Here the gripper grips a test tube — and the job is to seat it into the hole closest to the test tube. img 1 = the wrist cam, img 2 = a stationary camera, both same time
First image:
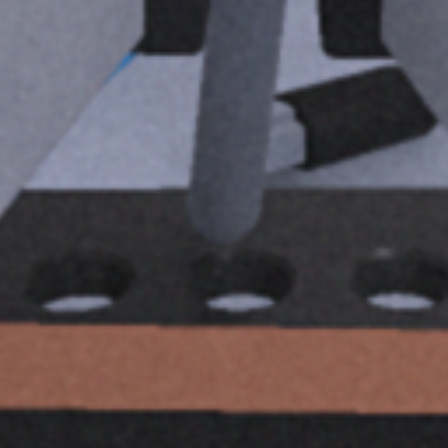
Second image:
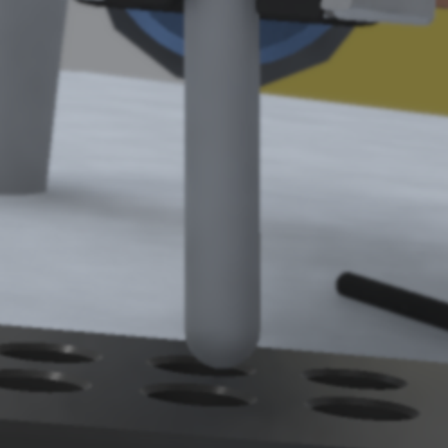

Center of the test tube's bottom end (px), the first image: (220, 234)
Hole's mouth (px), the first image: (240, 277)
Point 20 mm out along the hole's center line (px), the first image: (240, 108)
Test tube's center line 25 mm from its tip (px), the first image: (243, 42)
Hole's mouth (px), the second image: (198, 394)
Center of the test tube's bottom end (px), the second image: (222, 367)
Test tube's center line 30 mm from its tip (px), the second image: (222, 95)
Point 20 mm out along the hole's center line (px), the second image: (216, 214)
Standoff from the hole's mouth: 4 mm
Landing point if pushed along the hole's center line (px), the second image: (219, 401)
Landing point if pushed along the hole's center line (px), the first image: (220, 265)
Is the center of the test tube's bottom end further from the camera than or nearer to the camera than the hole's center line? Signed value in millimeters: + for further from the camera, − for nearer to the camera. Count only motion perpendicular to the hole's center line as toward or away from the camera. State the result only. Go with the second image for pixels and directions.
-3
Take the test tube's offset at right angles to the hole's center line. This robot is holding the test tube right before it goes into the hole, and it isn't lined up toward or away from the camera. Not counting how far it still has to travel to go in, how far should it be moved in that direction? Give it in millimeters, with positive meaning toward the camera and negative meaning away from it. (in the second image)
-3 mm
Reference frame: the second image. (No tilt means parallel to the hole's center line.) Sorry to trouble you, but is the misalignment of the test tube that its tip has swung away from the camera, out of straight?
No
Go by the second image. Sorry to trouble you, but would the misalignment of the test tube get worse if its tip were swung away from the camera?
No
